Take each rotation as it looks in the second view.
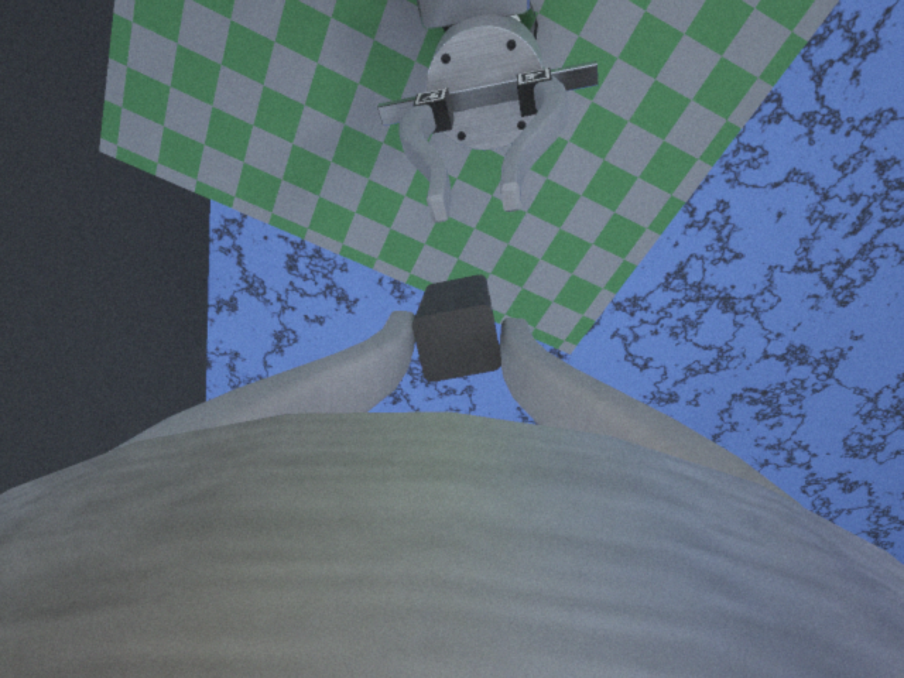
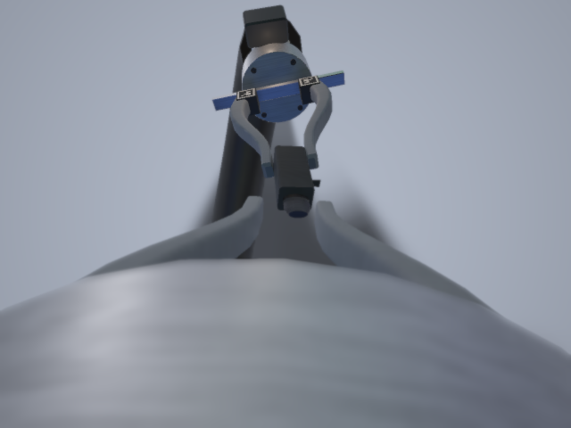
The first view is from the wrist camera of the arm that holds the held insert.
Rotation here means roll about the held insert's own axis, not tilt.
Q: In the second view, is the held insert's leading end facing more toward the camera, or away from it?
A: Toward
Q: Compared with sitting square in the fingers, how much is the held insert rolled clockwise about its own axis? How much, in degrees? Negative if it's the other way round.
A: 15.2
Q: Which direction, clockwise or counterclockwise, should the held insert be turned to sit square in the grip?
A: Counterclockwise
